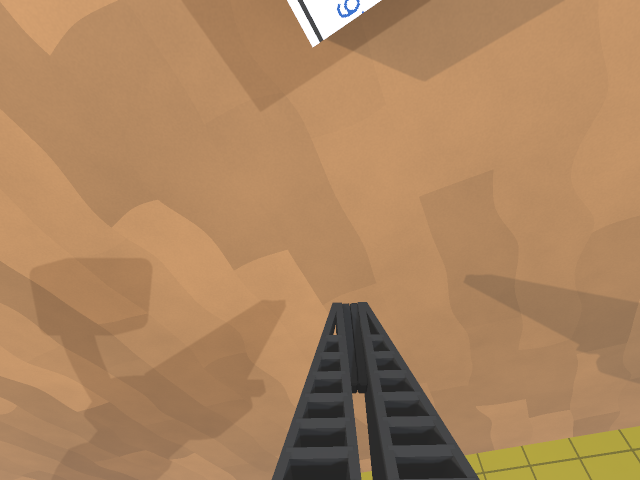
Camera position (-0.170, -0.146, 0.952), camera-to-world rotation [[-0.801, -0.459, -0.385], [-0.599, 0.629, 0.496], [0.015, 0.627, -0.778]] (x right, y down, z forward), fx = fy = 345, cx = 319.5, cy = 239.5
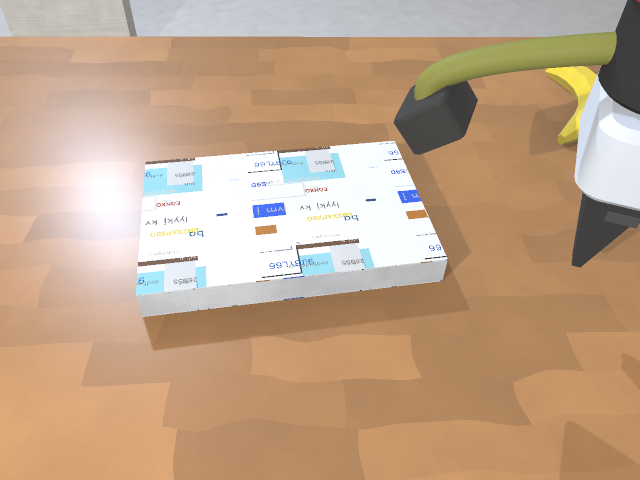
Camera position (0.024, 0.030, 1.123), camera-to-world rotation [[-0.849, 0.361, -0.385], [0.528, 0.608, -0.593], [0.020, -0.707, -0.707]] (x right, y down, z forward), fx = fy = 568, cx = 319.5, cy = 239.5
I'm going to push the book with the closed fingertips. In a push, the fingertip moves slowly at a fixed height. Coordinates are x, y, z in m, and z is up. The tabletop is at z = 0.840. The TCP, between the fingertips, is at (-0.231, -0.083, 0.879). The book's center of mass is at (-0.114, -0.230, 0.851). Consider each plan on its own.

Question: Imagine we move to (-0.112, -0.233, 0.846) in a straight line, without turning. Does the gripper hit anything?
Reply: Yes.

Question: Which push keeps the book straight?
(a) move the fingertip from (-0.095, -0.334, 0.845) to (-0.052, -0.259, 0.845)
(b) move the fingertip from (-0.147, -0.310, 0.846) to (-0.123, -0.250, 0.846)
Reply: (b)

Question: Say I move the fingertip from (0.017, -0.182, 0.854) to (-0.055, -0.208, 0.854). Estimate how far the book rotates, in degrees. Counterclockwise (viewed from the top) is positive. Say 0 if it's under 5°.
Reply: -11

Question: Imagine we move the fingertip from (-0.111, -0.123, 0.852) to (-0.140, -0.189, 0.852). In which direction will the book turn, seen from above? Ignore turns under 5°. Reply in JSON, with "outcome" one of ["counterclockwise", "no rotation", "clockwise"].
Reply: {"outcome": "counterclockwise"}

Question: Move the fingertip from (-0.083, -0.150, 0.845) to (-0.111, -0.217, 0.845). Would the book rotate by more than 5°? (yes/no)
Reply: no

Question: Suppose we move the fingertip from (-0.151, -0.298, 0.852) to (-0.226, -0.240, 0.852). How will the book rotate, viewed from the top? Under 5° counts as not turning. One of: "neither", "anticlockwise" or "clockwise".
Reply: clockwise

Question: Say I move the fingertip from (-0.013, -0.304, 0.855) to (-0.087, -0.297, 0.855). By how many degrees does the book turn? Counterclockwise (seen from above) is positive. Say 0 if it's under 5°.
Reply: -18

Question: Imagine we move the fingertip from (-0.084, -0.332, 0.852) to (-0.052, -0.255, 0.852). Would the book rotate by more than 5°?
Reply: Yes.
